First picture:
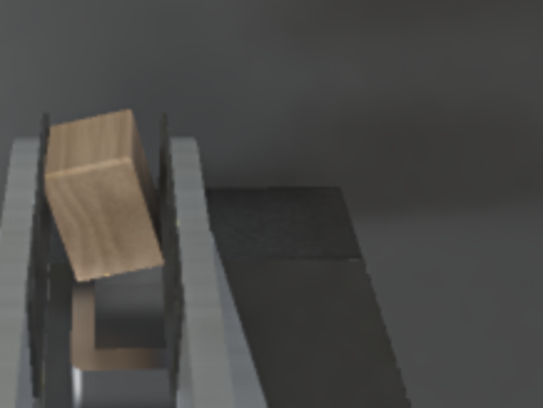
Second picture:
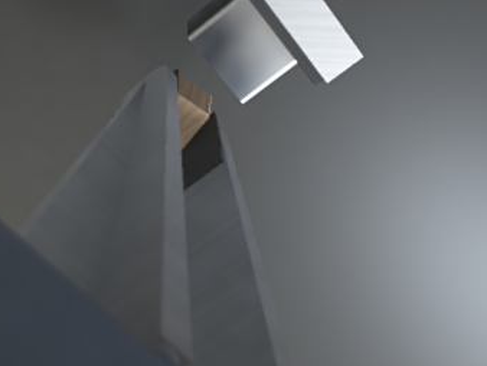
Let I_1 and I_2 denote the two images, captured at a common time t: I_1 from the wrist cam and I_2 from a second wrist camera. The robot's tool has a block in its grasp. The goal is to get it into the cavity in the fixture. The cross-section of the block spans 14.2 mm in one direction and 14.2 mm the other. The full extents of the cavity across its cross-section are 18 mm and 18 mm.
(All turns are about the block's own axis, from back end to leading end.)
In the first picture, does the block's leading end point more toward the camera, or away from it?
away
